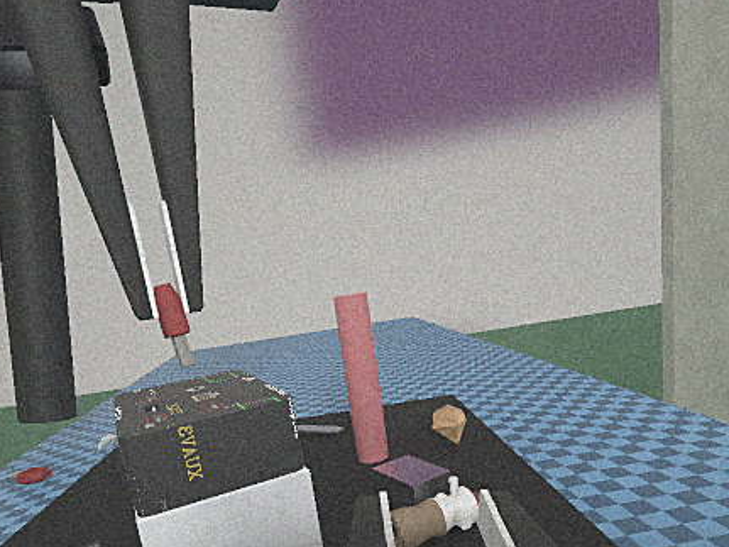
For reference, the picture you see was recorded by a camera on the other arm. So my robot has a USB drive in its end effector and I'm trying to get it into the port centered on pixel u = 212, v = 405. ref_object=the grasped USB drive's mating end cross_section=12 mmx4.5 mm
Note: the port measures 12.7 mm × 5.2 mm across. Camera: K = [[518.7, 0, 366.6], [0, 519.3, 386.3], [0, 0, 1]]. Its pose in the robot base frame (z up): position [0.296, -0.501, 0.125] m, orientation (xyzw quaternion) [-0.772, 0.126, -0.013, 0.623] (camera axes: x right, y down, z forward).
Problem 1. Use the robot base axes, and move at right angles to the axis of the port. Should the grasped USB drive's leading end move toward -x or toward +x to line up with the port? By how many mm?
5 mm +x
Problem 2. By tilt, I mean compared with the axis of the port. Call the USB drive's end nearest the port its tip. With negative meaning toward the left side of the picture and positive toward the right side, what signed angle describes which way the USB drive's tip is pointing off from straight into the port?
+5°
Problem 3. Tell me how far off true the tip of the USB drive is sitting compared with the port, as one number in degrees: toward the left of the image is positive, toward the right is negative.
-5°
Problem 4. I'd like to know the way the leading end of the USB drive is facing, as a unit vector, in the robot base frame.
[0.10, -0.06, -0.99]
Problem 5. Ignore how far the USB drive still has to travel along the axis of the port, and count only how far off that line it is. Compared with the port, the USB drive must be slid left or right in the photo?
Right
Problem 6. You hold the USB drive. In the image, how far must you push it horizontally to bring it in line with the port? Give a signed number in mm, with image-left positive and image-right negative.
-6 mm
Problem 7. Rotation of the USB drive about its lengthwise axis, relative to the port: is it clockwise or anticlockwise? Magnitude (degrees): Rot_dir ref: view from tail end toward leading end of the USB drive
0 deg
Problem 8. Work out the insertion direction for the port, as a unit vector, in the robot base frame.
[0.00, 0.00, -1.00]
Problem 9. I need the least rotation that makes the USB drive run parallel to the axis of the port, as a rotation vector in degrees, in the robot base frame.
[3, 6, 0]
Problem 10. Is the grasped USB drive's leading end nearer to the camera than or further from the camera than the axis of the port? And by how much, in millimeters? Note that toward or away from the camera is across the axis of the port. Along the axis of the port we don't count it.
Can't tell exactly from this view: somewhere between 18 mm nearer and 4 mm nearer. A closer look or another angle would help.
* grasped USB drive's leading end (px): [187, 365]
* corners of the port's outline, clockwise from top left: [203, 404], [216, 401], [222, 406], [209, 409]
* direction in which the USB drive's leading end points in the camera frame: [0.24, 0.95, 0.18]
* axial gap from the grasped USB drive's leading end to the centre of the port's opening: 19 mm
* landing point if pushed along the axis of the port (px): [197, 413]
